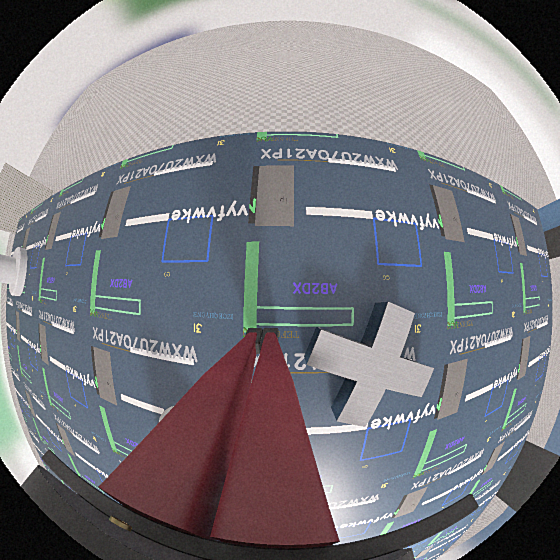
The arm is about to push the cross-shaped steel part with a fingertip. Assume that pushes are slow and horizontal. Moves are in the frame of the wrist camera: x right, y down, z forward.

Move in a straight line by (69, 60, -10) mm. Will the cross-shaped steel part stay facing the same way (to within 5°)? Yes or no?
No
